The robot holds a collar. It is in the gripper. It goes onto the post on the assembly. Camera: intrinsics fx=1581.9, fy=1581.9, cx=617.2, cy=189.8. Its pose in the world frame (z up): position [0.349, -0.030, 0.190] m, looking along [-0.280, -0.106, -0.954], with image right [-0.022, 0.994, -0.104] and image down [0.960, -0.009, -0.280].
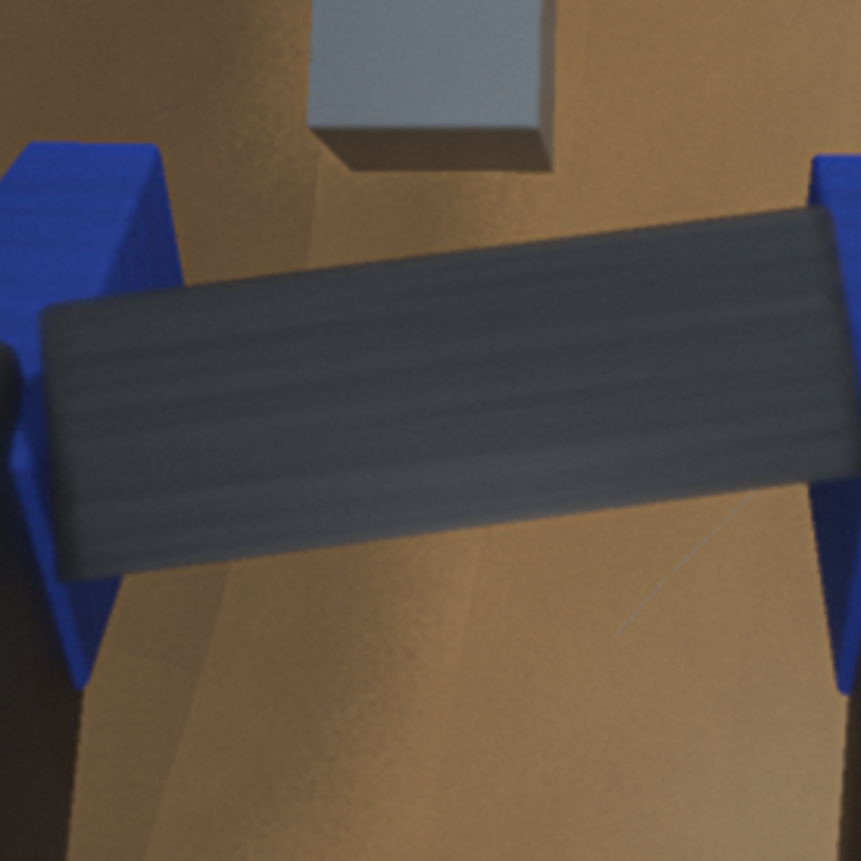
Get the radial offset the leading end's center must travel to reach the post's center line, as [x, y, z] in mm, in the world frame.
[0.2, -1.8, 1.6]
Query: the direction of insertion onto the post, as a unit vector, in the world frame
[-1.00, 0.00, 0.10]
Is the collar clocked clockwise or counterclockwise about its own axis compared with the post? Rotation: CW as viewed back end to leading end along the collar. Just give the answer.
clockwise
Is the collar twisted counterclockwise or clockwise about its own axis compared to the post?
clockwise
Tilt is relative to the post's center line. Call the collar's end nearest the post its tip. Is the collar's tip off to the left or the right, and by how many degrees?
The left, 8.1°
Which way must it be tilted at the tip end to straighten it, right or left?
right
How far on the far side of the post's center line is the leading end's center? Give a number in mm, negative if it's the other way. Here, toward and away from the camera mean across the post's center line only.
1.2
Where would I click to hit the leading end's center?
[466, 299]
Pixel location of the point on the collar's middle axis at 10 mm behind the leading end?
[485, 461]
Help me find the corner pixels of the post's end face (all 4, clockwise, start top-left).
[306, 125], [538, 127], [553, 172], [350, 171]
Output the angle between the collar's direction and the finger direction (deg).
43.9 degrees
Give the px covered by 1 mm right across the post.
16.2
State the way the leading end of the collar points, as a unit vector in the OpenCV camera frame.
[-0.13, -0.98, 0.18]
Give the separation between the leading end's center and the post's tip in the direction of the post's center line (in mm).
9.1 mm
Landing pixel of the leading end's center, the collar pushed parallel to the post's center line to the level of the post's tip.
[470, 155]
